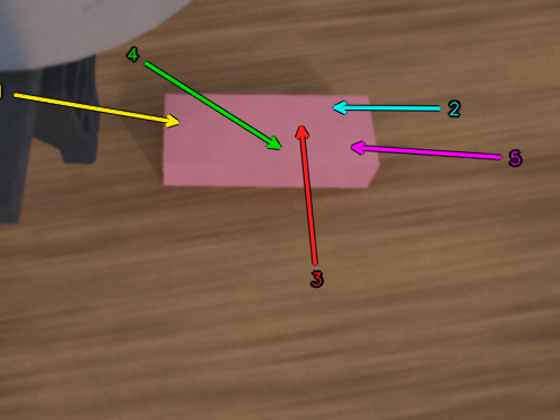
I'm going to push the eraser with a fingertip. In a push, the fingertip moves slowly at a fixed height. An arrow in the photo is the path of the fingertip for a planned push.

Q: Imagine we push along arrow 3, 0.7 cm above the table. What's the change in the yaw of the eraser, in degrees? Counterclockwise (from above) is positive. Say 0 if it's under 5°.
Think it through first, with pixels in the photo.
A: The push goes from [315, 263] to [301, 127].
In the photo, it goes mostly up.
The center of mass is at [265, 140].
The push's line passes right of the center of mass.
Pushing up, right of the center of mass, turns it counterclockwise.
Answer: 42
